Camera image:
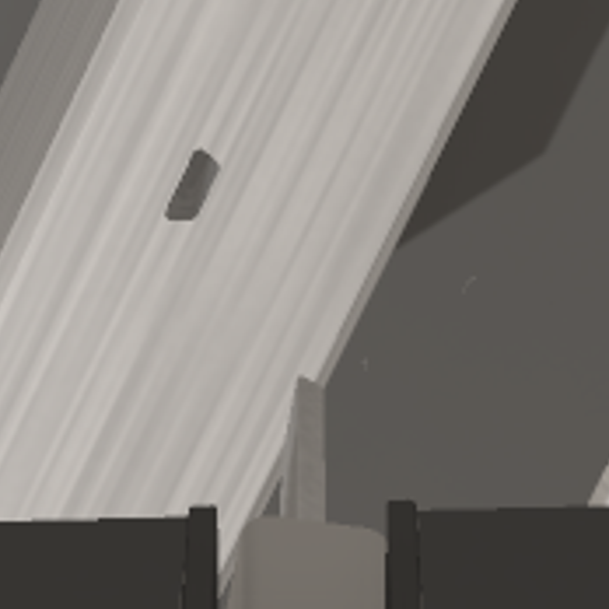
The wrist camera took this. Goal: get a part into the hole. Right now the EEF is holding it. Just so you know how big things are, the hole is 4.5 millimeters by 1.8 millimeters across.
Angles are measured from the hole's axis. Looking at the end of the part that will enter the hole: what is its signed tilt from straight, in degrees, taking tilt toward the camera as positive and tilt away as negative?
-3°
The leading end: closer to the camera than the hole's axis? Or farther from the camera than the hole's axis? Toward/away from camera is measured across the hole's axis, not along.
Closer
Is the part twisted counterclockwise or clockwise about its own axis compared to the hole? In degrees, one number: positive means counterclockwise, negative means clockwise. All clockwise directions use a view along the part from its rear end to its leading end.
15
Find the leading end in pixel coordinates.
(303, 417)
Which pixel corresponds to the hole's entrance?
(193, 187)
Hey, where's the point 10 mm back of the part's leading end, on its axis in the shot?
(302, 564)
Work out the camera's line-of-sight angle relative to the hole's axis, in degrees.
28
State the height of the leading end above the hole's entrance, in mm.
26.0
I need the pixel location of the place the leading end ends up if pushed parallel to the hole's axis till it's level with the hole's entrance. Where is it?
(267, 136)
